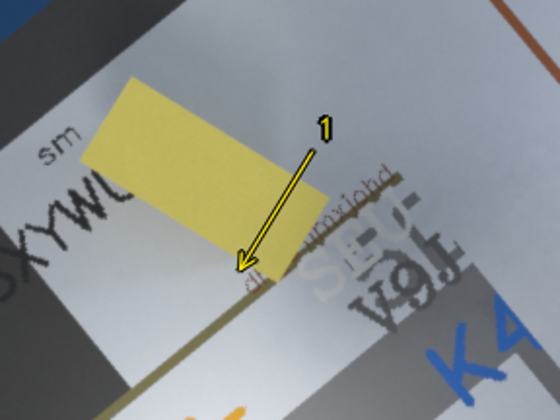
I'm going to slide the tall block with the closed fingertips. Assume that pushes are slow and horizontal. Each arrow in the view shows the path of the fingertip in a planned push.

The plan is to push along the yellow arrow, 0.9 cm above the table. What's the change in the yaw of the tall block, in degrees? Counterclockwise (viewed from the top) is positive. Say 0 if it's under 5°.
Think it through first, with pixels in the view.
The push goes from (312, 151) to (240, 269).
In the view, it goes mostly down.
The center of mass is at (200, 185). Projected to the push's height, it's at (197, 188).
The push's line passes right of the center of mass.
Pushing down, right of the center of mass, turns it clockwise.
Answer: -35
